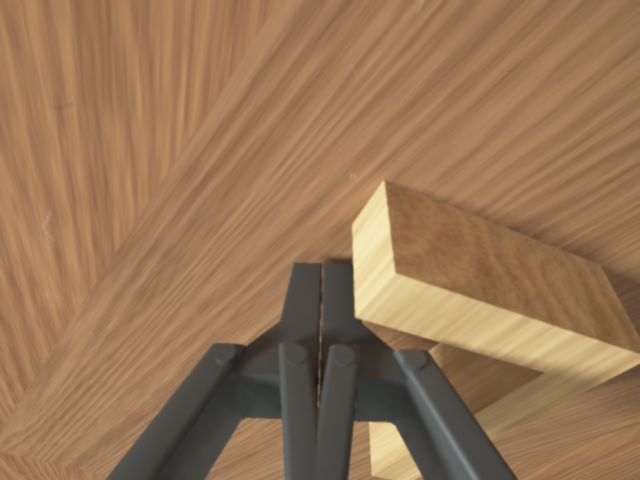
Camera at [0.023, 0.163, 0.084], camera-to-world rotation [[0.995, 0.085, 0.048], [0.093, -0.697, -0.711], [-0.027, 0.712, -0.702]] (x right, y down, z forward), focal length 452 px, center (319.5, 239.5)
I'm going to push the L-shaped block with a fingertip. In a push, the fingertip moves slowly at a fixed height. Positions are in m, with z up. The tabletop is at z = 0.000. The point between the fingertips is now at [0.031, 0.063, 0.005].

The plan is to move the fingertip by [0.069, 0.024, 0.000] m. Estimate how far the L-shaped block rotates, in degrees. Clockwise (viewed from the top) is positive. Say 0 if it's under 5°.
57

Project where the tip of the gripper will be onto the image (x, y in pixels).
[607, 253]

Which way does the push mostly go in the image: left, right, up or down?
right

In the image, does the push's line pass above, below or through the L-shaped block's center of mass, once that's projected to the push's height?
Above it

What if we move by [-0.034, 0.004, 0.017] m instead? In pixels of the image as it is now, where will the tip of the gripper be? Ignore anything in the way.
[182, 324]

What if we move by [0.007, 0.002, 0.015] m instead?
[349, 334]

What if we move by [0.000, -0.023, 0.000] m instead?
[316, 334]

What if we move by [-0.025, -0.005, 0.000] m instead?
[234, 293]

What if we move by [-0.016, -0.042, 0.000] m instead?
[262, 361]

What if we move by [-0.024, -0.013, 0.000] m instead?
[237, 311]
